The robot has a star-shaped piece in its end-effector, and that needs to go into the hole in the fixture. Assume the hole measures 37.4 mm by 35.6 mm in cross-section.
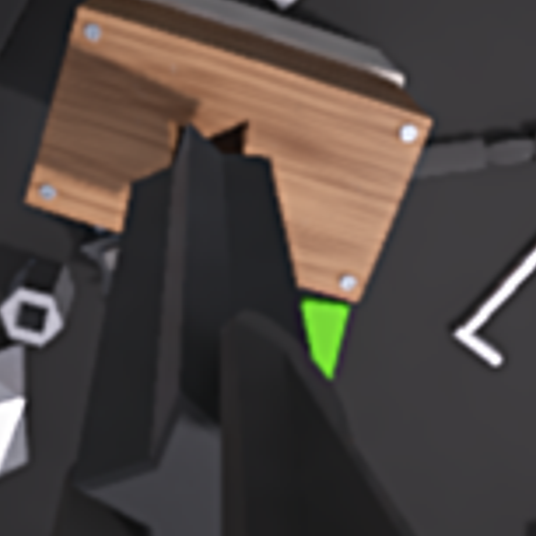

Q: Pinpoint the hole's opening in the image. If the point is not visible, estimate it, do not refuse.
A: [208, 173]
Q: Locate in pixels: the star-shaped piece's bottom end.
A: [204, 187]
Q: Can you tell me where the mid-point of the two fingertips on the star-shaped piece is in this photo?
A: [201, 406]
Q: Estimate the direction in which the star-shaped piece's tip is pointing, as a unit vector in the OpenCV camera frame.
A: [0.00, -0.36, 0.93]
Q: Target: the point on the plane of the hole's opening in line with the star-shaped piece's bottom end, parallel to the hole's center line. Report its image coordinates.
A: [205, 163]
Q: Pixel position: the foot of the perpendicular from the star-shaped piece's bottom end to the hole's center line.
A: [207, 198]
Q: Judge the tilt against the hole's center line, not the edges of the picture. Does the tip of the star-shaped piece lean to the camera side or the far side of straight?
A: It leans to the camera side, by 2°.
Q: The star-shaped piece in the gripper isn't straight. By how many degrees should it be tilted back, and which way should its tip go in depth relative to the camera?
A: 2°, tip away from the camera
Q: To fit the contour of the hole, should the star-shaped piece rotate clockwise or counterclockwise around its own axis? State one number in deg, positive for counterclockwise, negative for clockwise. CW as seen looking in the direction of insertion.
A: 25
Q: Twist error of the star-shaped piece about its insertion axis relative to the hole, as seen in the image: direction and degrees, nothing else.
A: clockwise 25°
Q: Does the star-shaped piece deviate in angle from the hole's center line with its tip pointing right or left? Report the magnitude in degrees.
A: 1 deg left
